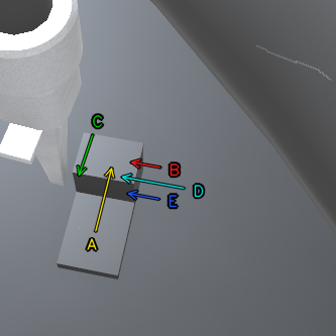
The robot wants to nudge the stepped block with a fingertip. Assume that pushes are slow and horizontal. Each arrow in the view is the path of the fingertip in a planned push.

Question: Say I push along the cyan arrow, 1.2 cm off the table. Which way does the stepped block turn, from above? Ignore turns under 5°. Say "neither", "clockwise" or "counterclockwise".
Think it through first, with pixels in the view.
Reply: The push goes from (183, 188) to (122, 177).
In the view, it goes mostly left.
The center of mass is at (106, 187).
The push's line passes above the center of mass.
Pushing left, above the center of mass, turns it counterclockwise.
Answer: counterclockwise
